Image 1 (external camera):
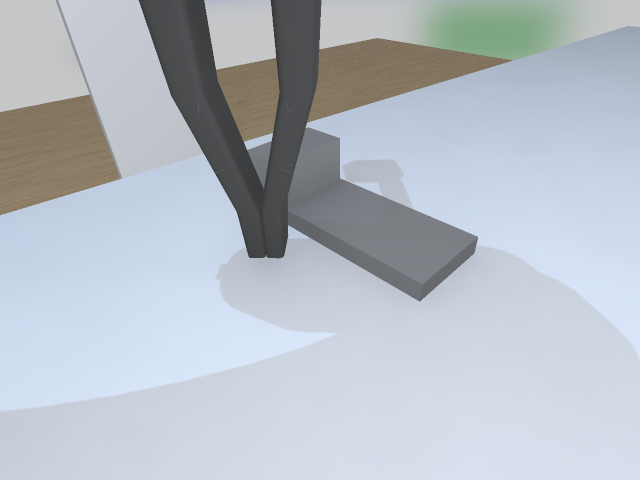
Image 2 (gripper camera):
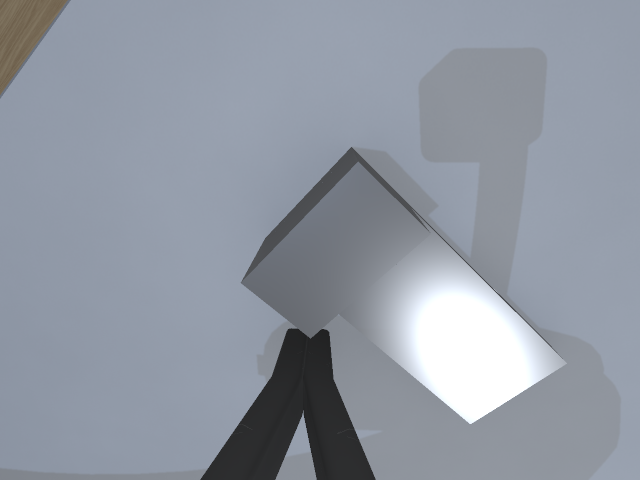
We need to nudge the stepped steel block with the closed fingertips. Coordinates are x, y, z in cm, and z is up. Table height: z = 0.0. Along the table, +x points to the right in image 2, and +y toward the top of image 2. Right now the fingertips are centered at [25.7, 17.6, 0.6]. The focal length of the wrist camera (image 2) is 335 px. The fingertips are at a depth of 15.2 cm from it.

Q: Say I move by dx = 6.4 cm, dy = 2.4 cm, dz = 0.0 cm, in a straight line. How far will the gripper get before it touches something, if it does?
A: About 1.3 cm

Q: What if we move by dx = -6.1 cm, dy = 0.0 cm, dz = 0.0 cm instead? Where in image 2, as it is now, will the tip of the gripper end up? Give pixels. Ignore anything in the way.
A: [174, 345]

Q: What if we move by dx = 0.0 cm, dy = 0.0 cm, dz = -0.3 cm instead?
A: [308, 344]

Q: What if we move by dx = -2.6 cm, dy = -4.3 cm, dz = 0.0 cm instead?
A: [257, 417]

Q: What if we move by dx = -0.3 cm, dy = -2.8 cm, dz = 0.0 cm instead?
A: [303, 396]
